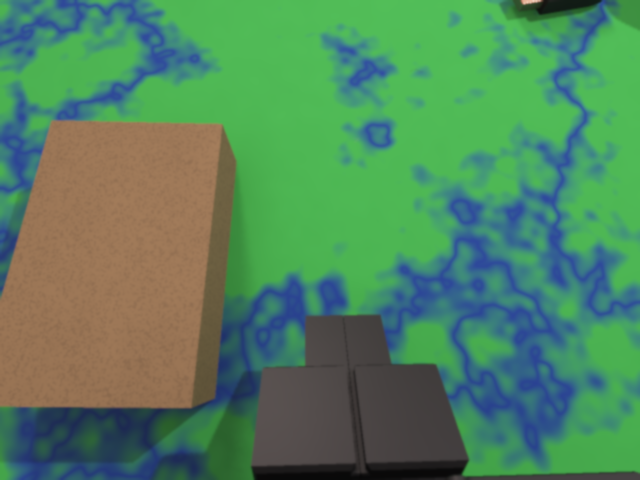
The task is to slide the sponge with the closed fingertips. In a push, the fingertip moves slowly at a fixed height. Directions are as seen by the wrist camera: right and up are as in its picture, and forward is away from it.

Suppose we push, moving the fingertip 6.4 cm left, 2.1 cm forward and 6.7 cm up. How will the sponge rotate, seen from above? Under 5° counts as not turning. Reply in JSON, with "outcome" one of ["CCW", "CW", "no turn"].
{"outcome": "CCW"}
